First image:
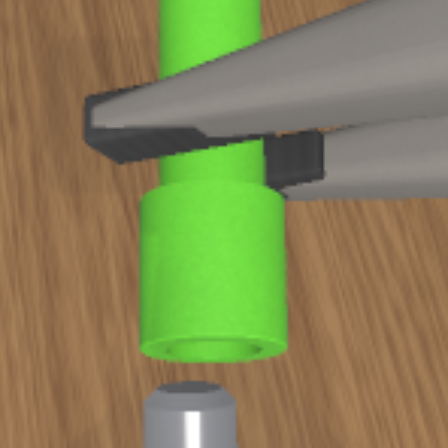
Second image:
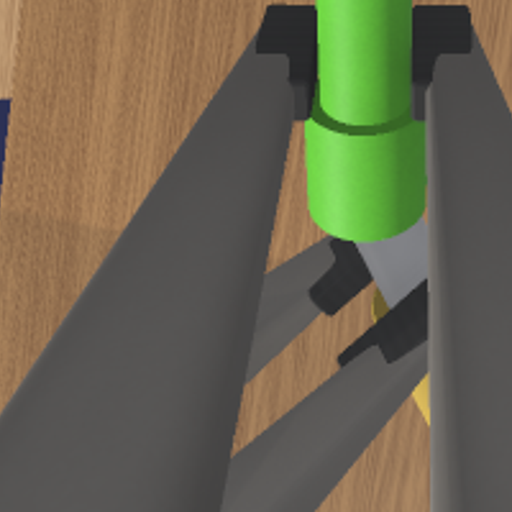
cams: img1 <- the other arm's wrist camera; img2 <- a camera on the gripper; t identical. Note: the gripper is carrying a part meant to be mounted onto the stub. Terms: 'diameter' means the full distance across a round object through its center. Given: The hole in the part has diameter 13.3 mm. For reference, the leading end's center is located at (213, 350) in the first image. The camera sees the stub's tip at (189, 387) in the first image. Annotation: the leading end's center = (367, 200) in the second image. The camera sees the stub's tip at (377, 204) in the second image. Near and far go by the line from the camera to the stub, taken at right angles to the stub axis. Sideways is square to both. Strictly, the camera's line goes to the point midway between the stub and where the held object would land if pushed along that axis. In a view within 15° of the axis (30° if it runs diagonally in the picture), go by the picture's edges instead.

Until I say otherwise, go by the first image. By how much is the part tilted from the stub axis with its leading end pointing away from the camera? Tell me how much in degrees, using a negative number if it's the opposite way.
-20
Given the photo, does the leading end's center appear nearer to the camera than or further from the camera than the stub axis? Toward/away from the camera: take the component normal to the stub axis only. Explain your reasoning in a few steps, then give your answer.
The first image: leading end at (213, 350), stub at (189, 387)
The second image: leading end at (367, 200), stub at (377, 204)
Let g be the gap along the axis, d the offset away from the first image's camera, and s the offset to the right in the first image
s ≈ 3.5 mm
In the first image it looks 5.0 mm out along the axis: 0.98 g + 0.19 d = 5.0
In the second image it looks -1.2 mm across the axis (right is positive): 1.0 d + 0.1 s = -1.2
Solving: g = 5.4 mm, d = -1.6 mm
So: nearer
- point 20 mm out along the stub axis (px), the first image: (186, 243)
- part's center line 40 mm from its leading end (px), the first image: (210, 78)
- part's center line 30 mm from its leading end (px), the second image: (365, 51)
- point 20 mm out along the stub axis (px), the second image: (339, 126)
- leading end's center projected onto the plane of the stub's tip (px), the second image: (377, 221)
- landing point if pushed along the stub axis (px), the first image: (214, 388)
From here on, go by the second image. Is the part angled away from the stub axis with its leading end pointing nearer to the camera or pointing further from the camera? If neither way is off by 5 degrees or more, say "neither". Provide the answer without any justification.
neither
